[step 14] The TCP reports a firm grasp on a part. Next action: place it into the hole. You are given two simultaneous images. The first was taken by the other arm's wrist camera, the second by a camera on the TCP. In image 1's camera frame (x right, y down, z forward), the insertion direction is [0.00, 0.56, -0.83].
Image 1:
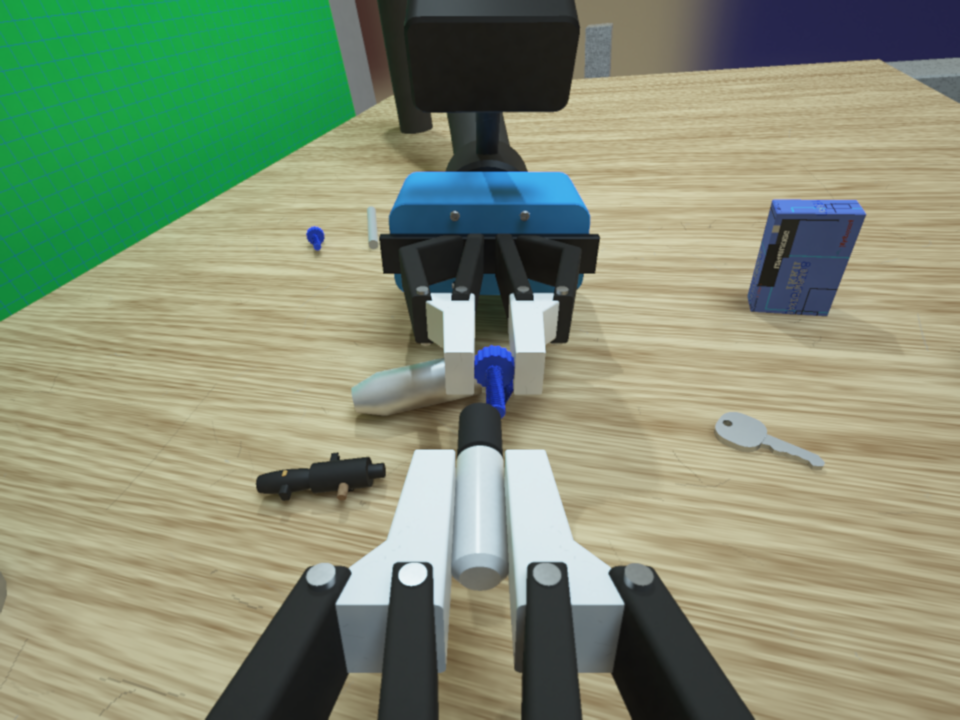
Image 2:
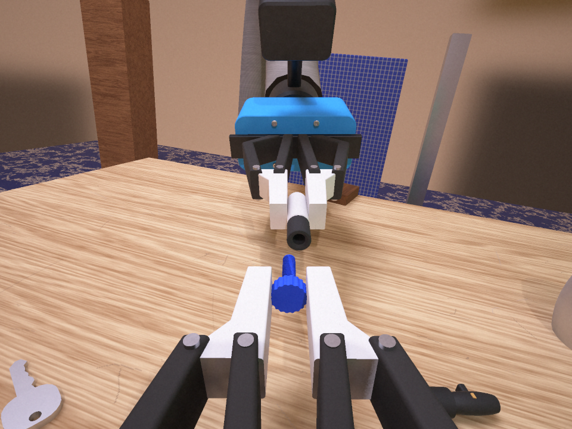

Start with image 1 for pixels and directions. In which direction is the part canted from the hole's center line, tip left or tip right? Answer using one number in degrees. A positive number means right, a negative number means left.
0.0
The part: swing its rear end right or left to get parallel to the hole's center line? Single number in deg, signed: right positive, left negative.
0.0
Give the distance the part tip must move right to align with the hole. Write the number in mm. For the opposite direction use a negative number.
-4.7
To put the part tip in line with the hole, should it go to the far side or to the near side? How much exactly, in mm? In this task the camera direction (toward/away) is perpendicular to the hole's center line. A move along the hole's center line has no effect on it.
5.2 mm to the near side
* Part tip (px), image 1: x=495, y=413
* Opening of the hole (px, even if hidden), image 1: x=479, y=418
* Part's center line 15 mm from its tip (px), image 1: x=494, y=383
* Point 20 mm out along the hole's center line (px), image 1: x=479, y=376
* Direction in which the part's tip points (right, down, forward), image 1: [0.00, 0.56, -0.83]
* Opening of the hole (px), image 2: x=299, y=240
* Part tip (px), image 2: x=289, y=259
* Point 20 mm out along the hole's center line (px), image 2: x=300, y=265
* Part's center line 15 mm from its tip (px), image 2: x=289, y=279
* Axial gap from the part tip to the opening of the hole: 8.4 mm
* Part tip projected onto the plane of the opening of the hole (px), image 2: x=289, y=249
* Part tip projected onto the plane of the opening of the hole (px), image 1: x=496, y=431
